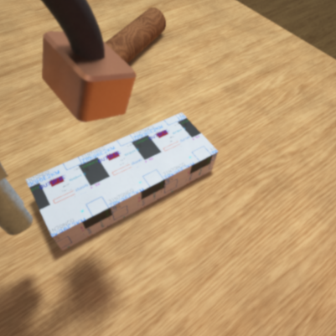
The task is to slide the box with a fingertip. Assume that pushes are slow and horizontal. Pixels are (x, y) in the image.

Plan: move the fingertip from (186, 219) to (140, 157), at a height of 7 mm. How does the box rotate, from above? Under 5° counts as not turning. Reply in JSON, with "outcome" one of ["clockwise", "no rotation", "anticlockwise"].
{"outcome": "anticlockwise"}
